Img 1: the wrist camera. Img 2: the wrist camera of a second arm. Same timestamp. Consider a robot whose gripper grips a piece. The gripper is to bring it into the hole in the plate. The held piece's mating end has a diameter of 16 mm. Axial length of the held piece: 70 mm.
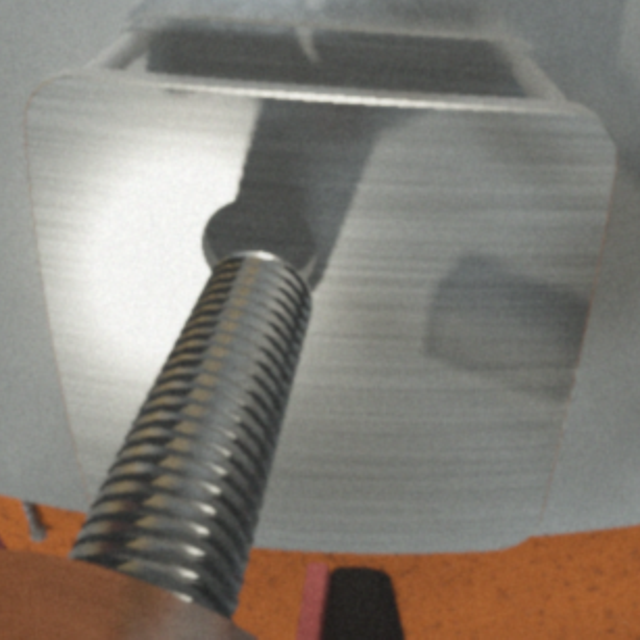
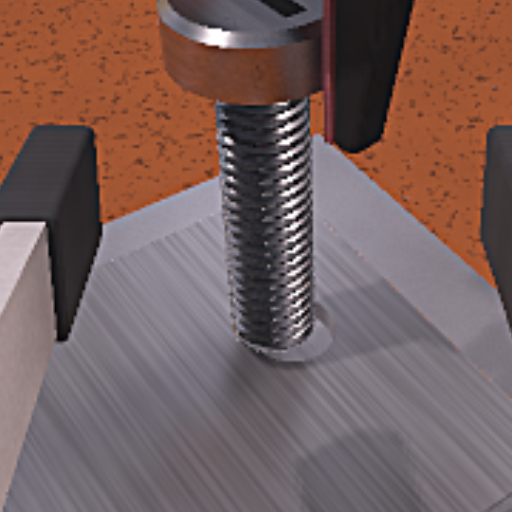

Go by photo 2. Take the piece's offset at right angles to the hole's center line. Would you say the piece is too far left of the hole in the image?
Yes

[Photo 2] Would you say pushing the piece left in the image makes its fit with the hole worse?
Yes

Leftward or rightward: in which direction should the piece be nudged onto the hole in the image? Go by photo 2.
Rightward

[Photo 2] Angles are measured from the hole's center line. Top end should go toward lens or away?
toward

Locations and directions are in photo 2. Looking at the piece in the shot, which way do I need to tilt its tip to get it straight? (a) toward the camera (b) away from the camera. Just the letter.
b

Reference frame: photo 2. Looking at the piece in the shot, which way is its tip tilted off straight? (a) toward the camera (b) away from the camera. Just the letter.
a

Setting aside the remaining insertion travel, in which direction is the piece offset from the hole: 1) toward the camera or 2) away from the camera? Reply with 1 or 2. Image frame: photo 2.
1

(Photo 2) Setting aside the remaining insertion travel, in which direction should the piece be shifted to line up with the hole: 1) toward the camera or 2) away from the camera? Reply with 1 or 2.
2

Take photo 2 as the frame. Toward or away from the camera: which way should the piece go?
Away from the camera

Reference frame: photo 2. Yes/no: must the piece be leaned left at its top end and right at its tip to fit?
no
